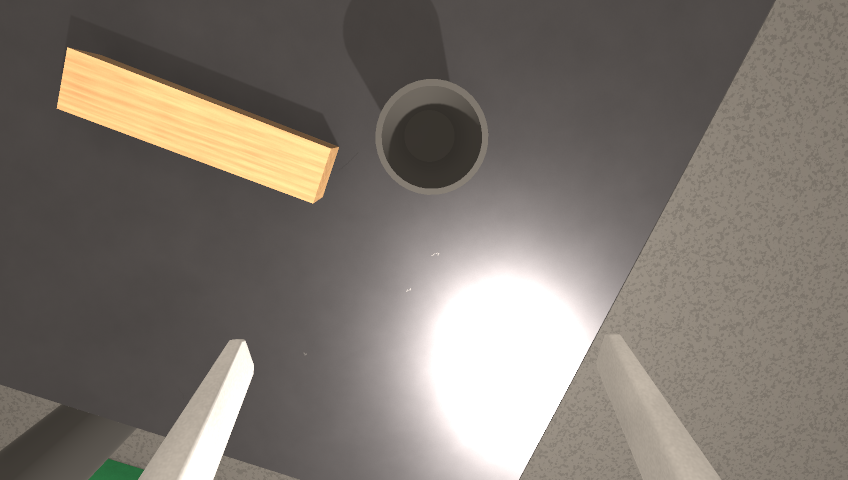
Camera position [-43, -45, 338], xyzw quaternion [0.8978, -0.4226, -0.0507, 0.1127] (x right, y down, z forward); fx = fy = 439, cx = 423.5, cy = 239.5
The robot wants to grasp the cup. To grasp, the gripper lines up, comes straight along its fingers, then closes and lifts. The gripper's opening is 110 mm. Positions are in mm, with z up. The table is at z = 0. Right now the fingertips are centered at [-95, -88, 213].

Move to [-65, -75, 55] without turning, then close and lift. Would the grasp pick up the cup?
No.

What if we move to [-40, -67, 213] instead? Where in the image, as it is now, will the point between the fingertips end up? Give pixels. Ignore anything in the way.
[488, 171]

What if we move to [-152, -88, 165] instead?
[341, 389]
